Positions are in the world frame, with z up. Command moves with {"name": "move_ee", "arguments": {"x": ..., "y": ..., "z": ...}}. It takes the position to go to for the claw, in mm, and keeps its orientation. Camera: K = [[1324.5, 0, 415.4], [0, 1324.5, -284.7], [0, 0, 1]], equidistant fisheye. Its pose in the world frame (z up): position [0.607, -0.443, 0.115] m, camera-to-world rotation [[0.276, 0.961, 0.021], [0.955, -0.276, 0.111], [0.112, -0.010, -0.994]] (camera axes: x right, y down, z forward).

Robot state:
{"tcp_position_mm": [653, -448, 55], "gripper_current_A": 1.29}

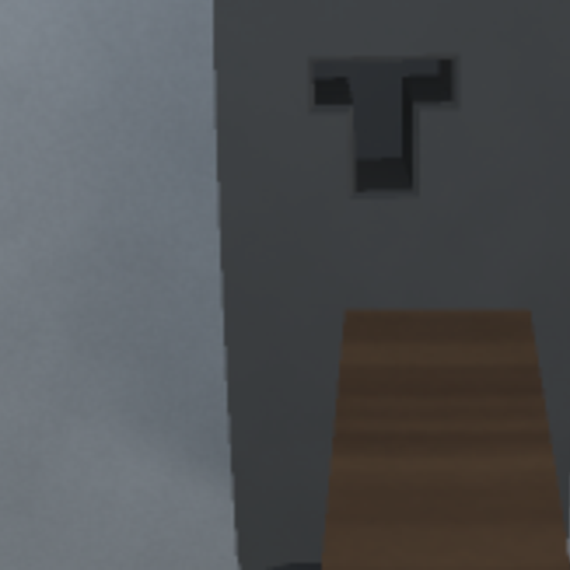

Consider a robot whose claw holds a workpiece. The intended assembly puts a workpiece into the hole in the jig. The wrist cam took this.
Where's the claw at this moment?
[653, -448, 55]
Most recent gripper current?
1.29 A
